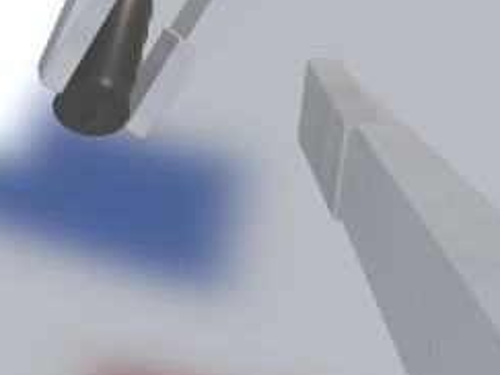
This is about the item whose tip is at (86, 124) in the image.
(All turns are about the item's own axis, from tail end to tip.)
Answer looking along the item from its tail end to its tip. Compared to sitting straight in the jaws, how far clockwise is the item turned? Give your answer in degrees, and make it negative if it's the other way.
-11

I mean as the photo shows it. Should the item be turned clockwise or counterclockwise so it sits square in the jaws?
Counterclockwise

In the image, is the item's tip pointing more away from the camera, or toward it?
Toward
